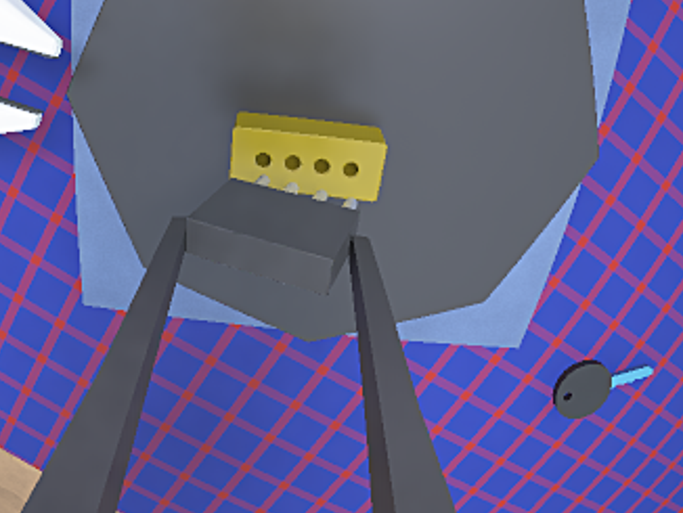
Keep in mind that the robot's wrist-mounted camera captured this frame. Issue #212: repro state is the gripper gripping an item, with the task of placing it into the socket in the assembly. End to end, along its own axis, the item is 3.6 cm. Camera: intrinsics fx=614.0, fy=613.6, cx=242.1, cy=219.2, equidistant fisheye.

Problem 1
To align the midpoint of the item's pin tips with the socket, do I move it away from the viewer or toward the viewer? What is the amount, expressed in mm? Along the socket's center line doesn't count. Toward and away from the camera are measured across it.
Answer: 3 mm toward
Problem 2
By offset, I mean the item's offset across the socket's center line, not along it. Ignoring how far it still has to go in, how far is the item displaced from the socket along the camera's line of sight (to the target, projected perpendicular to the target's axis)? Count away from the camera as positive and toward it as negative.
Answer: +3 mm
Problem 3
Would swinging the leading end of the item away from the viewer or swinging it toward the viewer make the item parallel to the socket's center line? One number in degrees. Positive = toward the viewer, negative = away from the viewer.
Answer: +4
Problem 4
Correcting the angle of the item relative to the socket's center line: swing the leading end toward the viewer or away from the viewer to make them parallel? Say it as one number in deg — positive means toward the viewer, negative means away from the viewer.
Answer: +4
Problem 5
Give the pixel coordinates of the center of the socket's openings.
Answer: [307, 165]
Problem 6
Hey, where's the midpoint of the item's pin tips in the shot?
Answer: [307, 191]
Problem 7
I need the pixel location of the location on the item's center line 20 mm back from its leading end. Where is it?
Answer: [281, 224]
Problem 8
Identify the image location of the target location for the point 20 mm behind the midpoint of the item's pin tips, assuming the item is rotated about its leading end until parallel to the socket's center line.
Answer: [308, 229]
